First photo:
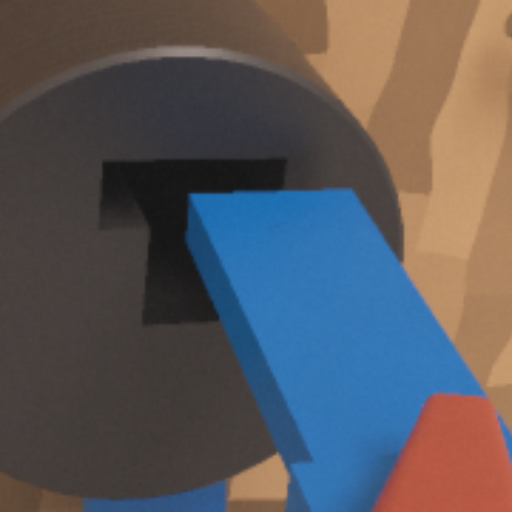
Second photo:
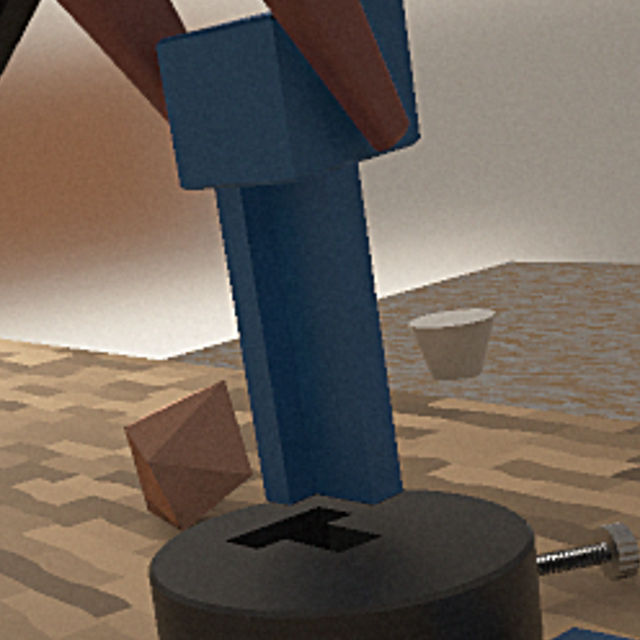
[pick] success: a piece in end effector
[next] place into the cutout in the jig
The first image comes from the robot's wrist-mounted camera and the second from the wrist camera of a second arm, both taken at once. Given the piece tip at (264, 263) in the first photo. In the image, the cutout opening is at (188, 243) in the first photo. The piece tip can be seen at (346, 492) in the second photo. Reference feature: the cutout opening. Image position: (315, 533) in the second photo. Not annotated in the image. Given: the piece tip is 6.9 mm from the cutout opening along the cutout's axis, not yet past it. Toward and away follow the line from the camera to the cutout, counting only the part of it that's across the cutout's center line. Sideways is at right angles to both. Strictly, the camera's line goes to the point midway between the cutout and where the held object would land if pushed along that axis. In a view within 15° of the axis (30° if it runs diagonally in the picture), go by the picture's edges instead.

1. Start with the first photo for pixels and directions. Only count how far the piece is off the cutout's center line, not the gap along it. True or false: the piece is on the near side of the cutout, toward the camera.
False
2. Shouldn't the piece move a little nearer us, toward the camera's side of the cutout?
Yes
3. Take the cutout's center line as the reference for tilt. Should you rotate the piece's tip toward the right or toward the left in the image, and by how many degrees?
Toward the left, 2°
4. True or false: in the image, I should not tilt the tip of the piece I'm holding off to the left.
False
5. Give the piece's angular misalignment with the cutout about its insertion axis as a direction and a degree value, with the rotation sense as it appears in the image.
anticlockwise 2 deg
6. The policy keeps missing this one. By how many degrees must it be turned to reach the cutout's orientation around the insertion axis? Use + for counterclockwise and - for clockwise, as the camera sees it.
-2°
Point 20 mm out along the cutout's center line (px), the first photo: (223, 308)
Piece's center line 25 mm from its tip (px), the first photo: (308, 349)
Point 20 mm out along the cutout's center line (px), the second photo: (304, 447)
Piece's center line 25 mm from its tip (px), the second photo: (330, 385)
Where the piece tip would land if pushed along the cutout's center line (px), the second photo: (349, 520)
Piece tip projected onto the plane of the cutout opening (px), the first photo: (251, 242)
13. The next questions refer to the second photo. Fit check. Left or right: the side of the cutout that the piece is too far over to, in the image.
Right
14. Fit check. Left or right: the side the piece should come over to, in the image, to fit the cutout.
Left
